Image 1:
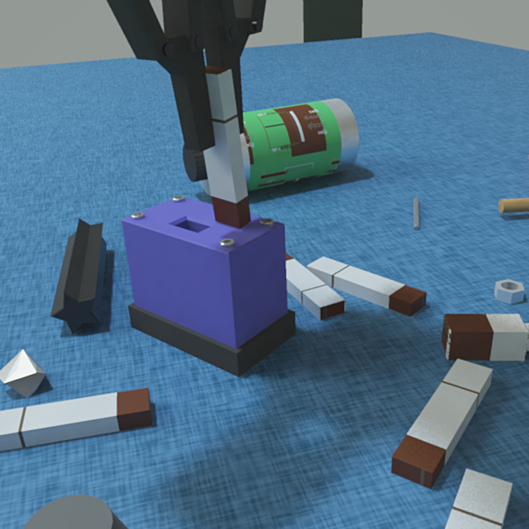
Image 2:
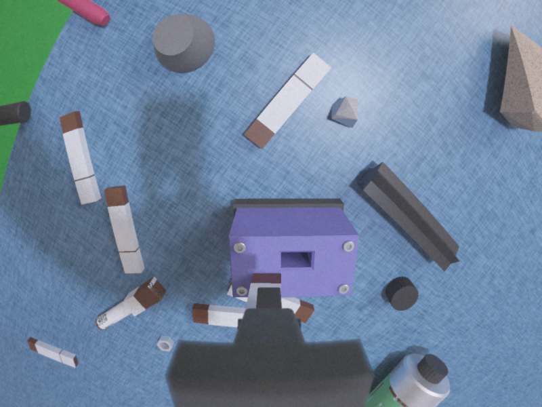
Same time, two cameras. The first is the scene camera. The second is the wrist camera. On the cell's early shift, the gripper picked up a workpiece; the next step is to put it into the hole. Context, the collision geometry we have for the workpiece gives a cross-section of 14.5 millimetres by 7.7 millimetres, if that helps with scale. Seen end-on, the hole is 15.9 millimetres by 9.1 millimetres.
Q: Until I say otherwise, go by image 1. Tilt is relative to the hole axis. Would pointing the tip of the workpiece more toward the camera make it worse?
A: No
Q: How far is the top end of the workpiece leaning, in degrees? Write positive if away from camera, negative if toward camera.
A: -7°
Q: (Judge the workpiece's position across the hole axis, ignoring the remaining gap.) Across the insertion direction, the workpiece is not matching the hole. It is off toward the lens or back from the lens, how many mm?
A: Toward the lens, 3.3 mm.
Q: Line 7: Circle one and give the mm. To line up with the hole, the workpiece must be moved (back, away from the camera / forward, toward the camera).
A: Back, away from the camera, 3.3 mm
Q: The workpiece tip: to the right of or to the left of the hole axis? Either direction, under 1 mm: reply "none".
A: right
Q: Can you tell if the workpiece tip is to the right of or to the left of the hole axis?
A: right
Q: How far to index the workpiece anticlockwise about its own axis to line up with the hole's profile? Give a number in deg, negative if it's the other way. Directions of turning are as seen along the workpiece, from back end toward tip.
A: 0
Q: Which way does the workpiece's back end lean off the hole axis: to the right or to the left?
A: left
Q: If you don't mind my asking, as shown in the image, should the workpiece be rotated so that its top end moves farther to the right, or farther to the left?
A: Its top end should move 4° farther to the right.
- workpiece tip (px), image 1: (233, 221)
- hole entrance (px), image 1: (192, 223)
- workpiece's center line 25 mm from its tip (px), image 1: (225, 169)
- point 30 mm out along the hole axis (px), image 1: (185, 158)
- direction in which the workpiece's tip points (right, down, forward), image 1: [0.10, 0.83, 0.56]
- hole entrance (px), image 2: (296, 261)
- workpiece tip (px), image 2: (267, 279)
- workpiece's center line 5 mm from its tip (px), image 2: (266, 283)
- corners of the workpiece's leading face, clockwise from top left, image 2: (253, 272), (280, 273), (280, 286), (253, 286)
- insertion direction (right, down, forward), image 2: [-0.01, -0.30, 0.95]
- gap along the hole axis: 0.9 mm
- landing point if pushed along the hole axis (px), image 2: (267, 278)
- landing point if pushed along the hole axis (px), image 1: (233, 223)
